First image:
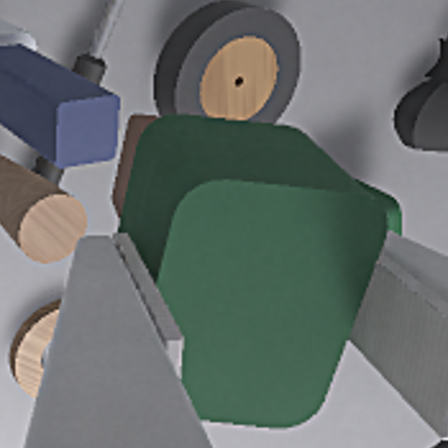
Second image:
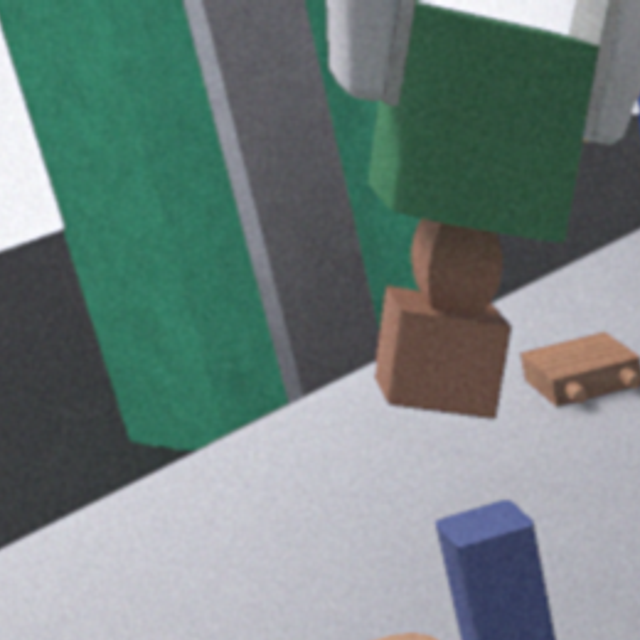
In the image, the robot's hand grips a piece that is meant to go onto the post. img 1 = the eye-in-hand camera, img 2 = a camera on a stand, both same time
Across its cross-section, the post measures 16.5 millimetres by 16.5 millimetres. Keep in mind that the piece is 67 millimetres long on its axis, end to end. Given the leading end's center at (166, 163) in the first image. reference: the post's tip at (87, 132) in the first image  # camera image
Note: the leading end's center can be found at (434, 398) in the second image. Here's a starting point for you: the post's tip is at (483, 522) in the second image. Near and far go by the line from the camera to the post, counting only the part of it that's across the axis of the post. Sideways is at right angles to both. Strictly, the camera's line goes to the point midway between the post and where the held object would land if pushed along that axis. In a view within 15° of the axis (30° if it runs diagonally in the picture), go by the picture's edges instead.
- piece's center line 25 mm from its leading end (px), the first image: (192, 207)
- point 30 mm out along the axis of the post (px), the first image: (154, 174)
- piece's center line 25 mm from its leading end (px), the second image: (455, 265)
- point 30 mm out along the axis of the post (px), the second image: (453, 376)
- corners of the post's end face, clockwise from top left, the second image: (432, 520), (508, 497), (536, 523), (457, 547)
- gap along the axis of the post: 27 mm
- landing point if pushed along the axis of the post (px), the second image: (462, 529)
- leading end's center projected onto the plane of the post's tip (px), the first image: (105, 126)
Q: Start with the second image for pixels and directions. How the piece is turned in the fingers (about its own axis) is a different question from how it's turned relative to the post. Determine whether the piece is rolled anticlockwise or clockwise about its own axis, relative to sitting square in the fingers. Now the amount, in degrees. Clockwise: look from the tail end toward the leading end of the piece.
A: 8.3° clockwise
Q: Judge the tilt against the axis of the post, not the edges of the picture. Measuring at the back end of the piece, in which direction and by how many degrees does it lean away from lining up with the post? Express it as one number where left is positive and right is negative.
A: -20.5°
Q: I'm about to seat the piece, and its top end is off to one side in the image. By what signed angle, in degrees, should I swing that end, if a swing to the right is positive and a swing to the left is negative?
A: -20.5°
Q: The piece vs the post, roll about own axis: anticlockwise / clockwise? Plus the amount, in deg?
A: 8.3° clockwise
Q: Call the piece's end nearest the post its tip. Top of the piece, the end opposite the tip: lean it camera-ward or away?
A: Camera-ward
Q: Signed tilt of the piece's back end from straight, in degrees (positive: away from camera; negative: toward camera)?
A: +3.8°
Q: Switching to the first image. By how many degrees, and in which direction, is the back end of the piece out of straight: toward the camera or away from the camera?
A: 18.1°, toward the camera
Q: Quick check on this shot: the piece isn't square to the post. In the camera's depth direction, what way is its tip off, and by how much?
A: Away from the camera, 18.1°
